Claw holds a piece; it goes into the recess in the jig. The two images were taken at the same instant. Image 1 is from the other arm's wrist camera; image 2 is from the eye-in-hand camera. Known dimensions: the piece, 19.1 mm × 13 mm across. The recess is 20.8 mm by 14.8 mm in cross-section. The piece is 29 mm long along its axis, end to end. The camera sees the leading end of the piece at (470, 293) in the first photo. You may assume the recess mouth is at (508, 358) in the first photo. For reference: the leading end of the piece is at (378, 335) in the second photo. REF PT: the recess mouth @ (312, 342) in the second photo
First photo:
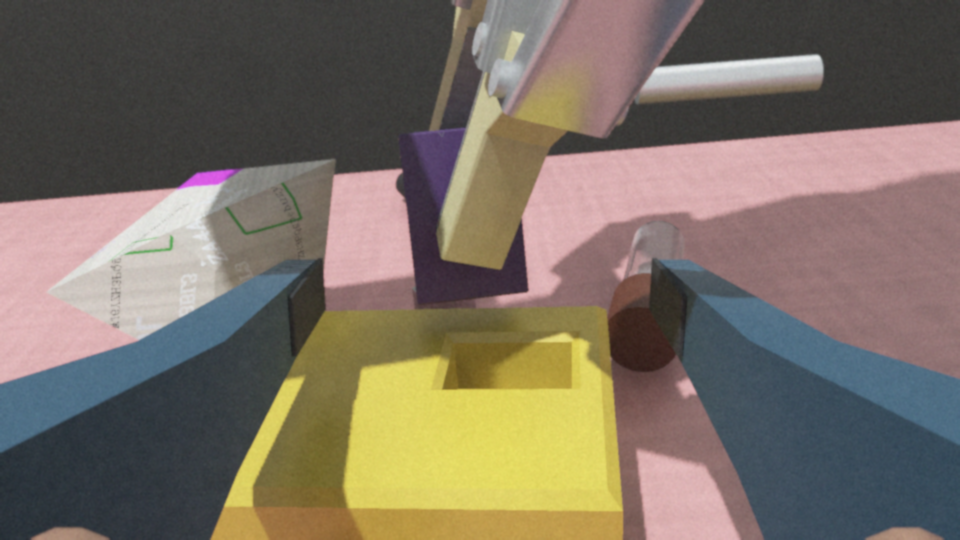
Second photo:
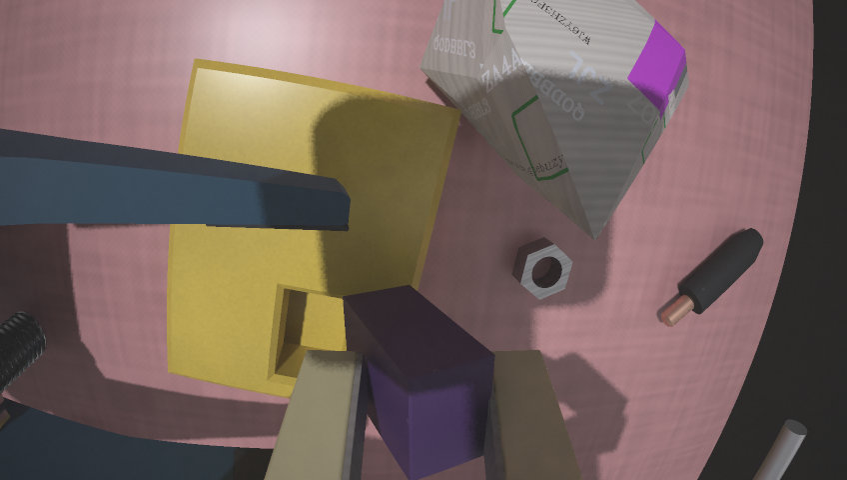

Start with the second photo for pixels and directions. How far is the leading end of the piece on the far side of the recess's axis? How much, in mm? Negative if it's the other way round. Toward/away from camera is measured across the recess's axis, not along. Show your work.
The second photo: tip at (378, 335), recess at (312, 342)
The first photo: tip at (470, 293), recess at (508, 358)
Let g be the gap along the axis, d the offset away from the second photo's camera, and s the offset to the right in the second photo
s ≈ 13.0 mm
In the second photo it looks -3.6 mm out along the axis: 0.5 g + 0.86 d - 0.12 s = -3.6
In the first photo it looks 12.0 mm out along the axis: 0.84 g + 0.01 d + 0.54 s = 12.0
Solving: g = 6.0 mm, d = -5.9 mm
Answer: -5.9

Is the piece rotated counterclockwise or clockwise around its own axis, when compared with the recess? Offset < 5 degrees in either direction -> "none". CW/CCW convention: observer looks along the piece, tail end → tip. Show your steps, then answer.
Across its tip, its midline runs from (345, 342) to (409, 328)
Matched to the recess, that would run from (345, 335) to (408, 335)
So it's rolled about 13° counterclockwise
Answer: counterclockwise

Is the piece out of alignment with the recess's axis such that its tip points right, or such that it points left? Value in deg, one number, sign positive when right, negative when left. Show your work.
Tip at (378, 335)
20 mm back along its center line: (424, 392)
If it were straight, that would be at (385, 397)
The difference has a component of 40.3 px right
At about 6.52 px/mm, that's 40.3 / 6.52 = 6.2 mm
Its tail end leans asin(6.2 / 20) = 18° that way, so its tip points left
Answer: -18
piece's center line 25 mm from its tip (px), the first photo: (455, 151)
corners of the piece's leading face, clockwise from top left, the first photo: (416, 293), (517, 281), (529, 292), (417, 305)
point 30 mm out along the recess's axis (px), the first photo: (496, 189)
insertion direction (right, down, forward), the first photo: [0.07, 0.89, 0.44]
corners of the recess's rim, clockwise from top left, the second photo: (283, 290), (355, 303), (340, 388), (273, 377)
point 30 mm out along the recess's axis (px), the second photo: (297, 439)
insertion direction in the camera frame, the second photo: [-0.14, -0.27, 0.95]
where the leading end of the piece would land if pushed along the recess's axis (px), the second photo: (376, 321)
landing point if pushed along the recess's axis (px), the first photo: (473, 322)

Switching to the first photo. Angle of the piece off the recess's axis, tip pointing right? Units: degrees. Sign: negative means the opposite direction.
+1

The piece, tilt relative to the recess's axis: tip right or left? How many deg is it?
right, 1 degree
